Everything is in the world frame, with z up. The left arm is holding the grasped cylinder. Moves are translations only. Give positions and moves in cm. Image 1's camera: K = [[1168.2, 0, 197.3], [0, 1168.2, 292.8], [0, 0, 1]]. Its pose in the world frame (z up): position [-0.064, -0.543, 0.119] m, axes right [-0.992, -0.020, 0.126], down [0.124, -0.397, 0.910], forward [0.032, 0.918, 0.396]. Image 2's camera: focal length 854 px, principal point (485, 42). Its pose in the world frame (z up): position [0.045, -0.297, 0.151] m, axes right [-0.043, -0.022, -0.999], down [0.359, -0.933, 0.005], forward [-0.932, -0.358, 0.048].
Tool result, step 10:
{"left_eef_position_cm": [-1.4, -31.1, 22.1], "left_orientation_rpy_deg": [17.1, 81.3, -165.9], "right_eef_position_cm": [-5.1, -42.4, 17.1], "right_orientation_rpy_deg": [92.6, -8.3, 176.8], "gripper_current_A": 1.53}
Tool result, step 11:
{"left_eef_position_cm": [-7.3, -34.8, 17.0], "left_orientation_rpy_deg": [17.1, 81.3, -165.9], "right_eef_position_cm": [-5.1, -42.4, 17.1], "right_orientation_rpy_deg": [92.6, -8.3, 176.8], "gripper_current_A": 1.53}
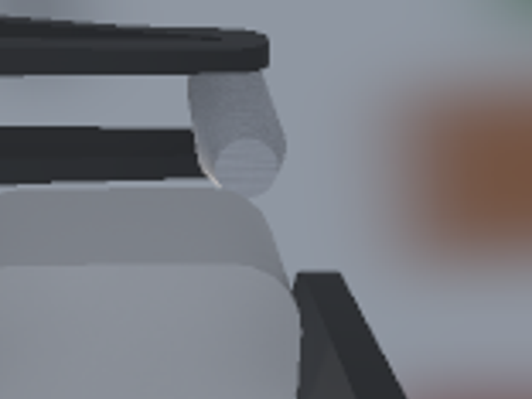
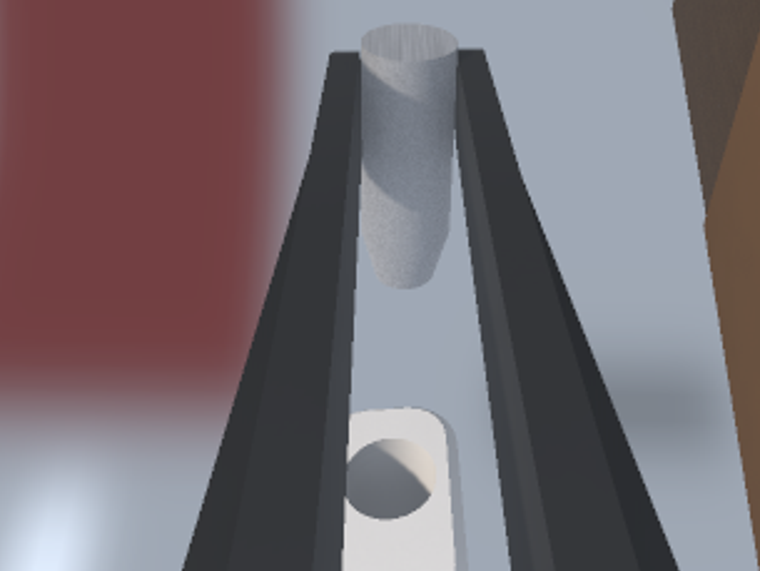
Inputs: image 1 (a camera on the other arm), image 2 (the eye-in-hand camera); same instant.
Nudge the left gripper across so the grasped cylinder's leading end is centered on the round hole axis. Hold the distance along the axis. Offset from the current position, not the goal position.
[1.5, -0.1, 0.1]
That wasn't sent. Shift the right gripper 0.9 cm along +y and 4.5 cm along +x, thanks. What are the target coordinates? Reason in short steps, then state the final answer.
Now at [-5.1, -42.4, 17.1]
Move by [4.5, 0.9, 0.0]
x: -5.1 + 4.5 = -0.6
y: -42.4 + 0.9 = -41.5
z: 17.1 + 0.0 = 17.1
So: [-0.6, -41.5, 17.1]
